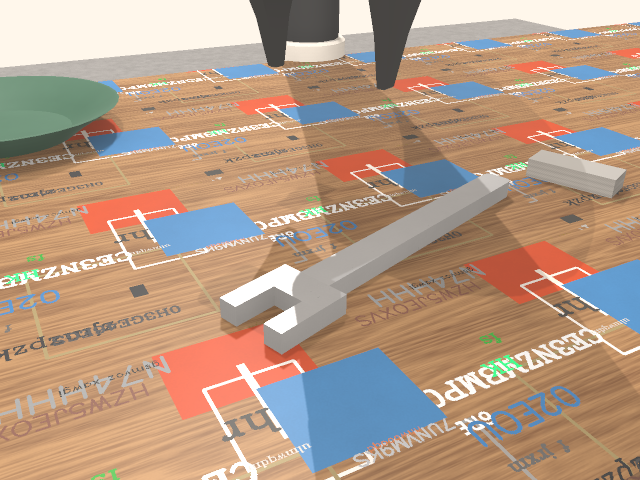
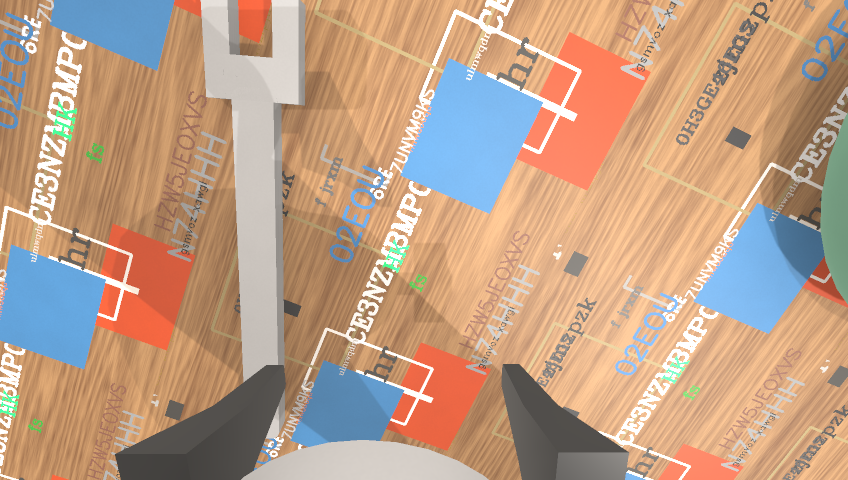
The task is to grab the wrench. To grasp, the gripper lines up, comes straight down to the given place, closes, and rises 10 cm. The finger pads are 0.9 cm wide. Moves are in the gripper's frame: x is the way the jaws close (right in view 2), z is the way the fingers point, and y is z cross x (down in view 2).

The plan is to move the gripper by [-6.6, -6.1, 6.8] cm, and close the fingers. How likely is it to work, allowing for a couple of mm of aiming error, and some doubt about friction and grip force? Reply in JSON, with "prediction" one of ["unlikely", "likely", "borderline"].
{"prediction": "borderline"}

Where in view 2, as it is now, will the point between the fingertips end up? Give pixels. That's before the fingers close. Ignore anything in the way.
[254, 170]
